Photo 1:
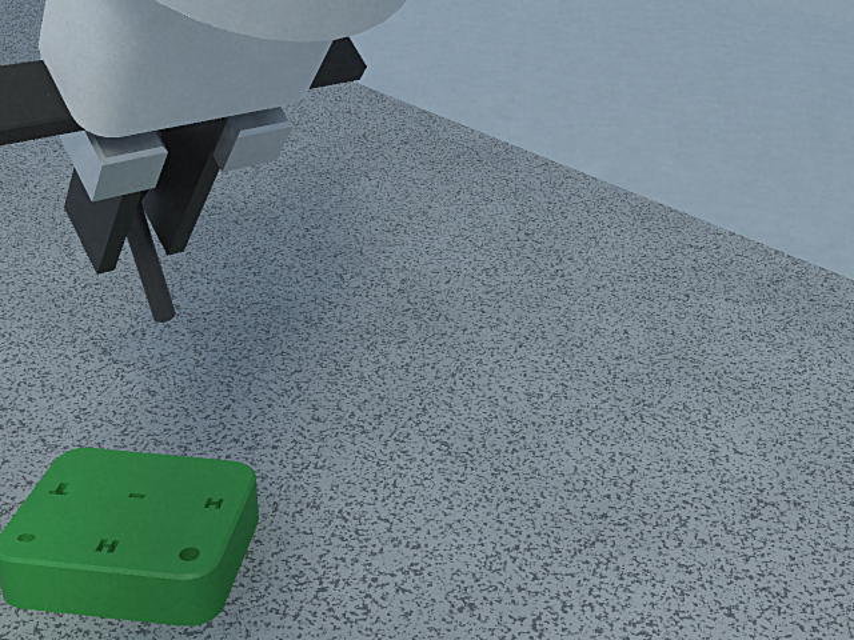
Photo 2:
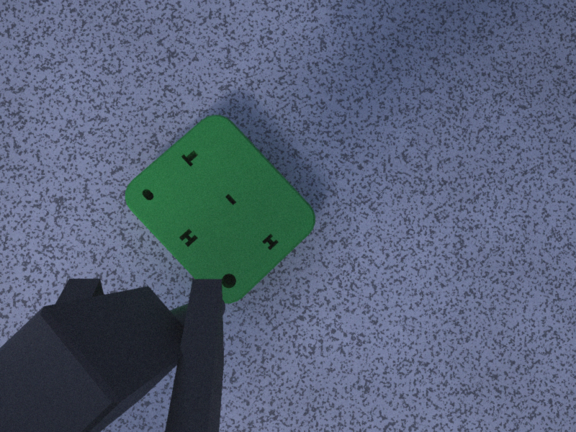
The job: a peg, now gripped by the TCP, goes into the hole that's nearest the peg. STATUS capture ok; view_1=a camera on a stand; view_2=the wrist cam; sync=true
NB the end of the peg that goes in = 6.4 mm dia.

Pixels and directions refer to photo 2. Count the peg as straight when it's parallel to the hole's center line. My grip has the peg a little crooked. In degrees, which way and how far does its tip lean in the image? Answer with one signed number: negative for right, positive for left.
-11°
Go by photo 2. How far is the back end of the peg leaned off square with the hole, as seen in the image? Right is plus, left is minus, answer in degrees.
-11°
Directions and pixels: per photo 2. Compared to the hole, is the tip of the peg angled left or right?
Right.
